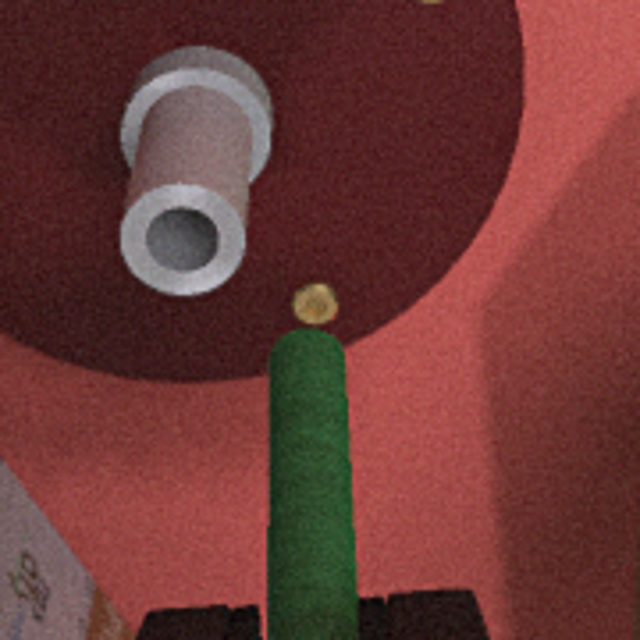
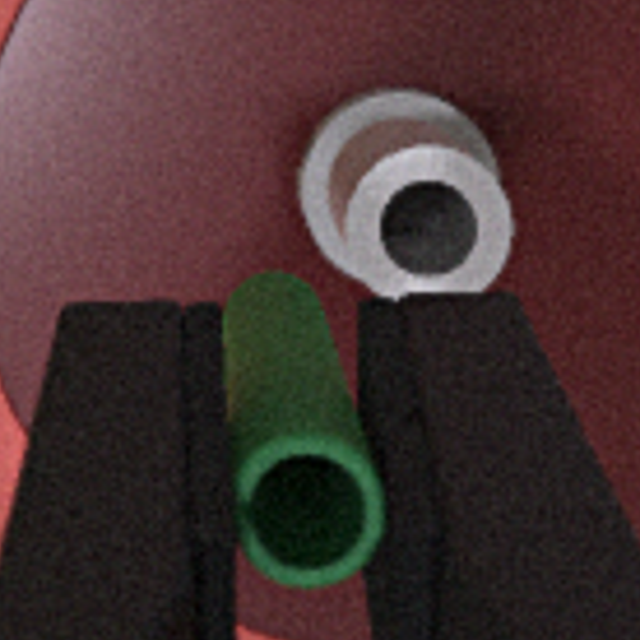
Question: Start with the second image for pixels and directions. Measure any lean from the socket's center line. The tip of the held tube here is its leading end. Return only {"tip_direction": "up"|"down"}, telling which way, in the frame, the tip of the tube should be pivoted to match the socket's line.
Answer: {"tip_direction": "up"}
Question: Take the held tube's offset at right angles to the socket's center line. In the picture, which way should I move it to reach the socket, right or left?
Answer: right
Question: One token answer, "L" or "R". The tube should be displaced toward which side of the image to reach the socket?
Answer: R
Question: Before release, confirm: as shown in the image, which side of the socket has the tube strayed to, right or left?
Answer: Left
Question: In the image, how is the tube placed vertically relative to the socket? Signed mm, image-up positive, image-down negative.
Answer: -2.4 mm
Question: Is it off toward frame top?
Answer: No
